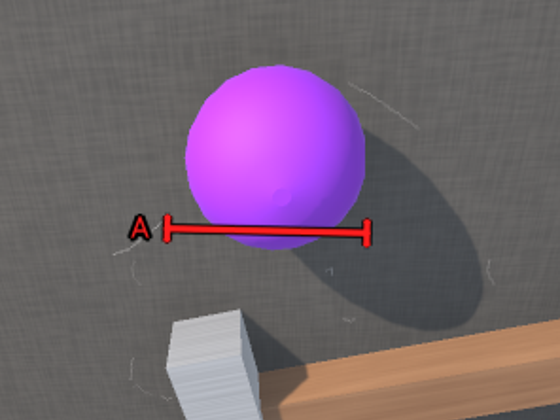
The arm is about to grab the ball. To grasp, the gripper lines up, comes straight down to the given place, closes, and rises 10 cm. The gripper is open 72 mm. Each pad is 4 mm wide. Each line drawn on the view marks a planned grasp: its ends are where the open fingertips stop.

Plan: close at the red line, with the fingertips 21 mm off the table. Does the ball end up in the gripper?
No.
